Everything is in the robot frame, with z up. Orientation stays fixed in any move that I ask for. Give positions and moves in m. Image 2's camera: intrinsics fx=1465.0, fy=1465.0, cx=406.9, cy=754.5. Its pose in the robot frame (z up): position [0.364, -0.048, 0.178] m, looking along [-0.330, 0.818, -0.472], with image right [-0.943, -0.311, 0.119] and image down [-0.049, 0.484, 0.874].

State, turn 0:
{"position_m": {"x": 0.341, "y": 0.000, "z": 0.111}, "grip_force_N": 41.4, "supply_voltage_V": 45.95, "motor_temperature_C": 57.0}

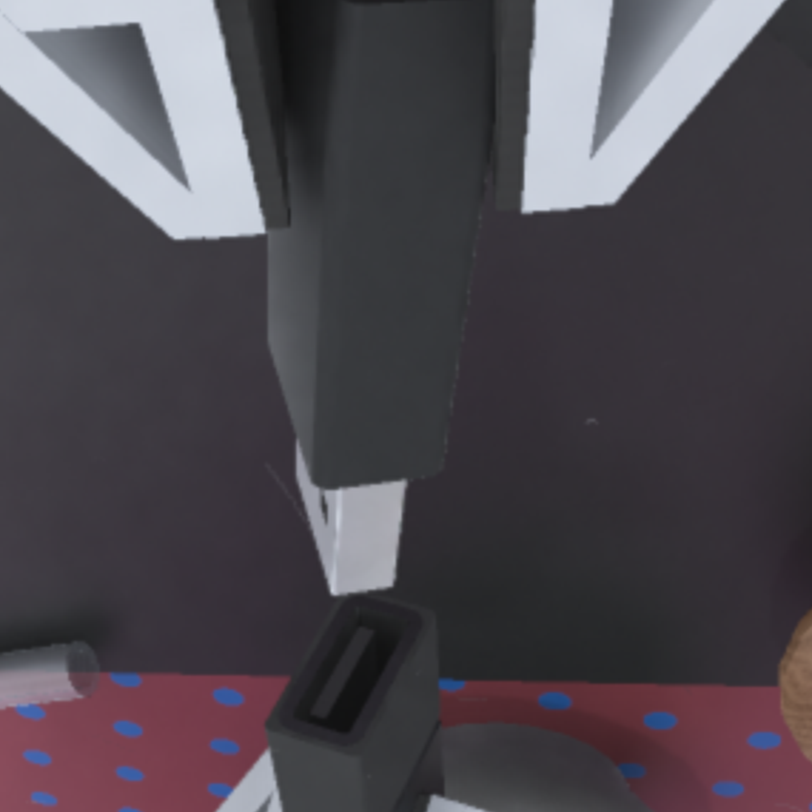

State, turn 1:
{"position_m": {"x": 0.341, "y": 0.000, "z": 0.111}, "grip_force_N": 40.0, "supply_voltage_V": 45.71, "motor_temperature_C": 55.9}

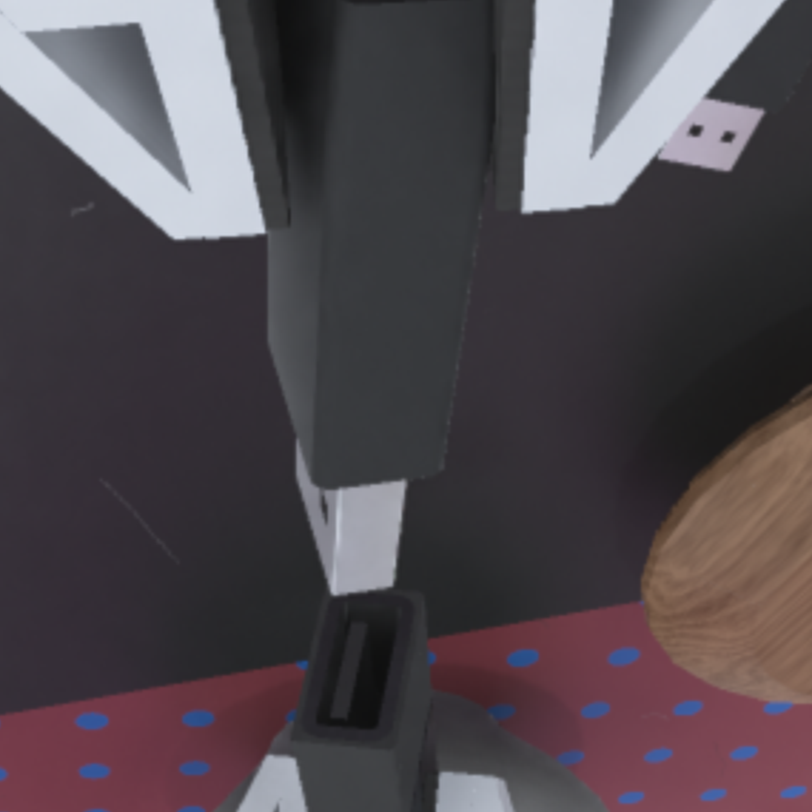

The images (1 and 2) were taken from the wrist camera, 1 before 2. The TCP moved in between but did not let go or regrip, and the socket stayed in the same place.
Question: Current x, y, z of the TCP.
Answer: {"x": 0.341, "y": 0.000, "z": 0.111}
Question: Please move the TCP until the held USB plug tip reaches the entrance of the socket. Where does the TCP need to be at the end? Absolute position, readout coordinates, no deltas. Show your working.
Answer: Now at {"x": 0.341, "y": 0.000, "z": 0.111}
Move by {"x": -0.005, "y": 0.013, "z": 0.003}
x: 0.341 - 0.005 = 0.336
y: 0.000 + 0.013 = 0.013
z: 0.111 + 0.003 = 0.114
Answer: {"x": 0.336, "y": 0.013, "z": 0.114}
